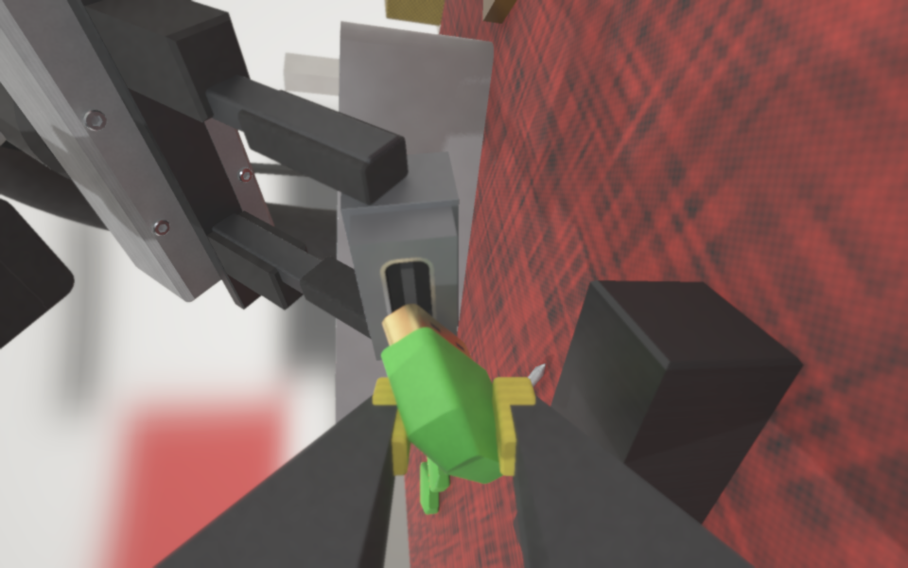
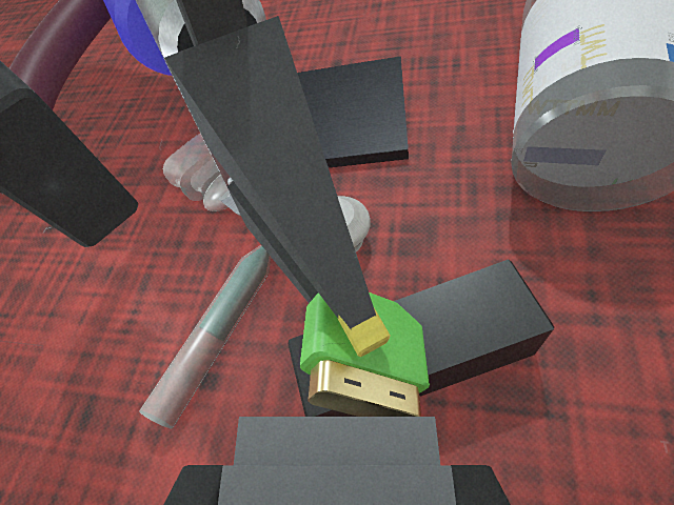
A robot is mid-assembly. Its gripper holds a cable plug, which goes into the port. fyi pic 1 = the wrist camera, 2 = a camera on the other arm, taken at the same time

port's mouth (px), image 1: (411, 306)
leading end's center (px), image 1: (427, 334)
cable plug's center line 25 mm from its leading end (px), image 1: (471, 444)
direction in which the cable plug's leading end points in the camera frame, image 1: [-0.35, -0.73, 0.59]
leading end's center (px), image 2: (366, 410)
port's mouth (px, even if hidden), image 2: (337, 423)
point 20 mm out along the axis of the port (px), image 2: (337, 330)
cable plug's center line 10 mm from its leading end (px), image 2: (365, 368)
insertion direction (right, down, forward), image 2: [0.00, 0.86, -0.50]
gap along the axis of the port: 2.8 mm
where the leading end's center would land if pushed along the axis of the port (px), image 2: (366, 424)
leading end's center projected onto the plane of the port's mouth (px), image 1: (425, 323)
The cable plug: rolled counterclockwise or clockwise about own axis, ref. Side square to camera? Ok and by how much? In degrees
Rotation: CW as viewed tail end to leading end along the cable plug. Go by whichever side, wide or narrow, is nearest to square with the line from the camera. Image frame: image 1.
counterclockwise, 18.1°
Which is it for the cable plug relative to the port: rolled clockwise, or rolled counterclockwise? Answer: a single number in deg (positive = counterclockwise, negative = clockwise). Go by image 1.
27.8
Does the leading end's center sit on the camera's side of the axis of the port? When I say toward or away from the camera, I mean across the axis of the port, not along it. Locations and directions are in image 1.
no
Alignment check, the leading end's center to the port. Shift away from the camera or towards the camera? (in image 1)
towards
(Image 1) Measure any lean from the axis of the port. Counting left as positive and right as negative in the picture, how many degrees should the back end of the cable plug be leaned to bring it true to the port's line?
13.0°
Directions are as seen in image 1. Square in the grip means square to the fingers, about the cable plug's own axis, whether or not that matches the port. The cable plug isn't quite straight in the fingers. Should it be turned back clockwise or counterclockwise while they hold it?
It should be turned back clockwise, 27.5 degrees.
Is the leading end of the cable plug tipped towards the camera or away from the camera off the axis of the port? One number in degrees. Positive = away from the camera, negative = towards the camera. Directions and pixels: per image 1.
-2.6
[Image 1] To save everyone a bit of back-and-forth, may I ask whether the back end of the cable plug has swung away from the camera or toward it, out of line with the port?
Away
